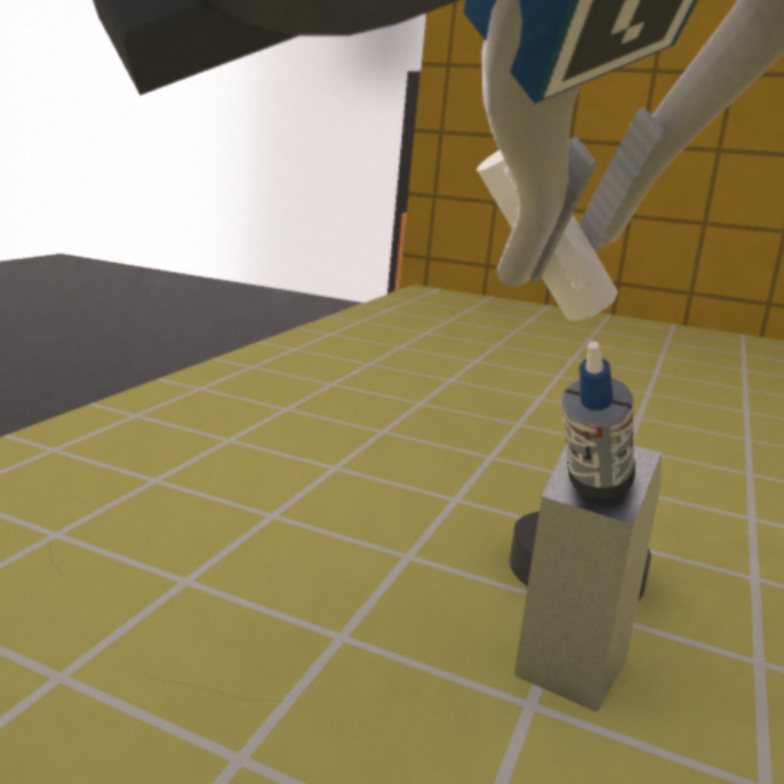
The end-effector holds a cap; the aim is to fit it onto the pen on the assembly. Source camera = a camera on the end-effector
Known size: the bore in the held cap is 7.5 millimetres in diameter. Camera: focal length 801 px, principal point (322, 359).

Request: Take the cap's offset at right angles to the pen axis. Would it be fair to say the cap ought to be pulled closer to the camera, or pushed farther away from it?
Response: pushed
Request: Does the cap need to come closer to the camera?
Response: No.
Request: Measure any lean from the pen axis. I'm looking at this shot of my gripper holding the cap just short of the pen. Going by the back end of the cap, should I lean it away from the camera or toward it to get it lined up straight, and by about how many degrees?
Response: Toward the camera, 20°
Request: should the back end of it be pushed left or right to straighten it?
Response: right
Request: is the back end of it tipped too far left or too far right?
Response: left
